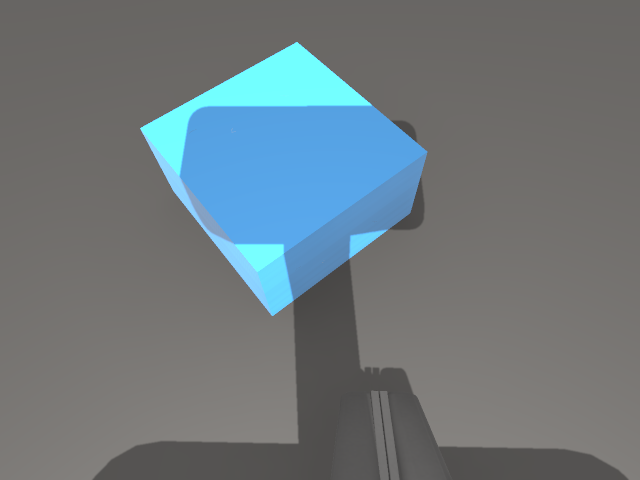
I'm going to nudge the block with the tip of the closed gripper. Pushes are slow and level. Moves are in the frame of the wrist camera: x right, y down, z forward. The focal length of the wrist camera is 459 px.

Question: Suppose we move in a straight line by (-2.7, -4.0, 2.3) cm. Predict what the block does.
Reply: It slides, and turns clockwise by about 25° (seen from above).
